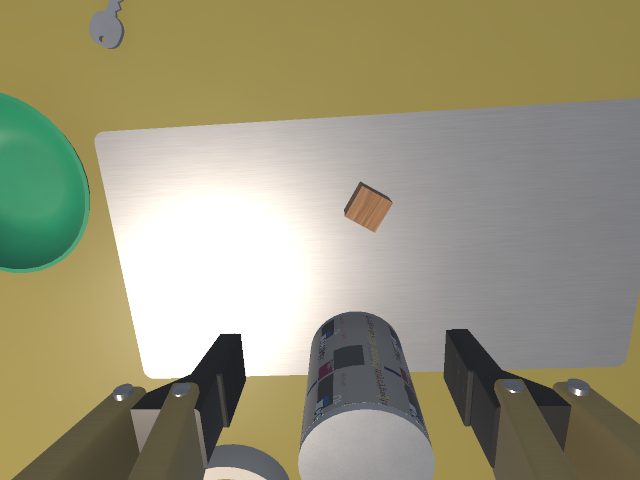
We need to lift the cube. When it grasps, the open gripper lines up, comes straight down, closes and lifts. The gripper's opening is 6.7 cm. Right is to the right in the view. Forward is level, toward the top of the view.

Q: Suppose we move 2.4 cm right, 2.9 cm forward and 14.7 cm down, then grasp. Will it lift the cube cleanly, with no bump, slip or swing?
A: Yes.

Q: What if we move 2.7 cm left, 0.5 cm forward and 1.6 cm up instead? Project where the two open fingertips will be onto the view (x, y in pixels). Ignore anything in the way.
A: (139, 370) and (366, 367)

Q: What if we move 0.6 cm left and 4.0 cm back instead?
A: (233, 451) and (417, 450)

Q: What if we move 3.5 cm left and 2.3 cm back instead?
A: (151, 411) and (337, 409)

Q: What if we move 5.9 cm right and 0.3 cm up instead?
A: (422, 366) and (636, 363)

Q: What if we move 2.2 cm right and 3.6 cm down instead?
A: (313, 309) and (472, 305)

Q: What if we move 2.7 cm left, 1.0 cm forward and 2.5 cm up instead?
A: (122, 376) and (370, 373)

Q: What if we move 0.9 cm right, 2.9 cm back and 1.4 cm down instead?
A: (279, 401) and (452, 399)
